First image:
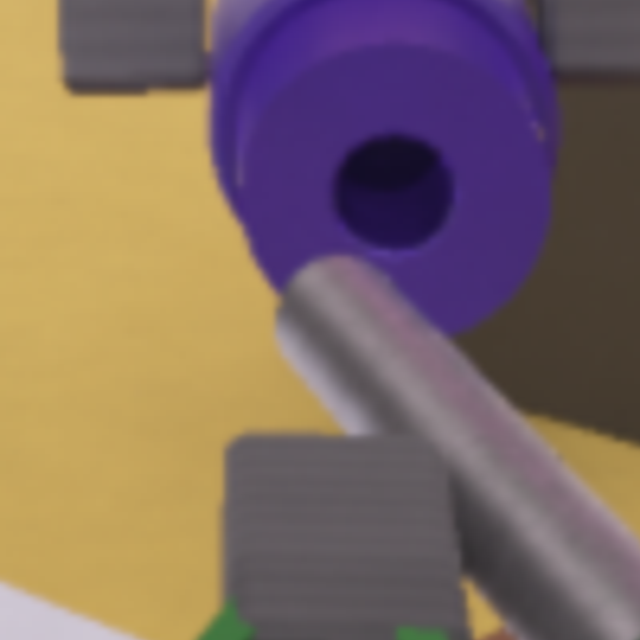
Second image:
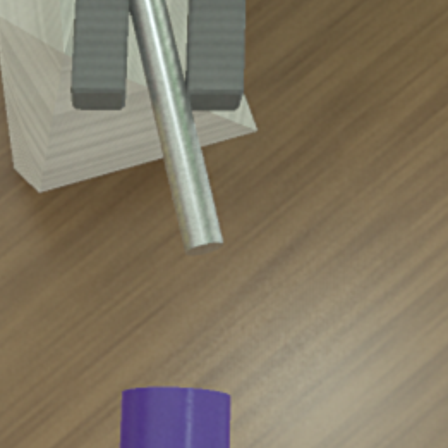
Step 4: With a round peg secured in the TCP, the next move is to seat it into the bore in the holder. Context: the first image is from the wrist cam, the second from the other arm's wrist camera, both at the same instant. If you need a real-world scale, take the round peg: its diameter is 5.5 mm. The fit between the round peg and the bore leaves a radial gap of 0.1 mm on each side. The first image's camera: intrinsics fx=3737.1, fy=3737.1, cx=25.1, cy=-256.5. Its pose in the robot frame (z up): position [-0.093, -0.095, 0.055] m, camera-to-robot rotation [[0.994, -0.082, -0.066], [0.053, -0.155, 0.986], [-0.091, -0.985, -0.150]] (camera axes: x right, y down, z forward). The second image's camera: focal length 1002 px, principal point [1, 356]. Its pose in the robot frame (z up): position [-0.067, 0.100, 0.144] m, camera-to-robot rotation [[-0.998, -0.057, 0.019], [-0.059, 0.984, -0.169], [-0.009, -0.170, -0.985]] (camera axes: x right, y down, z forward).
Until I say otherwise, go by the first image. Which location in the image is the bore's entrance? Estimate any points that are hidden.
[394, 195]
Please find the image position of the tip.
[336, 318]
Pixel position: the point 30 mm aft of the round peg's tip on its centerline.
[568, 580]
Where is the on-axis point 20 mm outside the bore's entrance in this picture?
[414, 319]
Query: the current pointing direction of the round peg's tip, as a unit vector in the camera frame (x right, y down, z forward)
[-0.19, -0.15, 0.97]
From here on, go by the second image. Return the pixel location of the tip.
[204, 249]
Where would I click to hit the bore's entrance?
[175, 394]
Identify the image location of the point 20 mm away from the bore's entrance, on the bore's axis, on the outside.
[180, 255]
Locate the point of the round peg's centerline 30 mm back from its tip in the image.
[159, 57]
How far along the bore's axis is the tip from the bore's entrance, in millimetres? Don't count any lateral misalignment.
21.0 mm
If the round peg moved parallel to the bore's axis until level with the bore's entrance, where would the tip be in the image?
[200, 395]
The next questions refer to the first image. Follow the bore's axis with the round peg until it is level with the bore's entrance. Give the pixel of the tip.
[324, 188]
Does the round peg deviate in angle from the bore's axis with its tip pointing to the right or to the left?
Left
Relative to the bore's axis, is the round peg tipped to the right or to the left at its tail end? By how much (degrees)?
Right, 13.8°
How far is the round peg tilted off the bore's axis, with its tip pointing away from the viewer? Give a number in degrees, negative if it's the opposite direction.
-2.5
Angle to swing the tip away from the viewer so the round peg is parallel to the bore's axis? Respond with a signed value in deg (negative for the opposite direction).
2.5
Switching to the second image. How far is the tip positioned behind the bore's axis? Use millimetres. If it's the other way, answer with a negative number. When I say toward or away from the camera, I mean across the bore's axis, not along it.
0.0
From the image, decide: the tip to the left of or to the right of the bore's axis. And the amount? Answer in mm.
Right, 3.4 mm
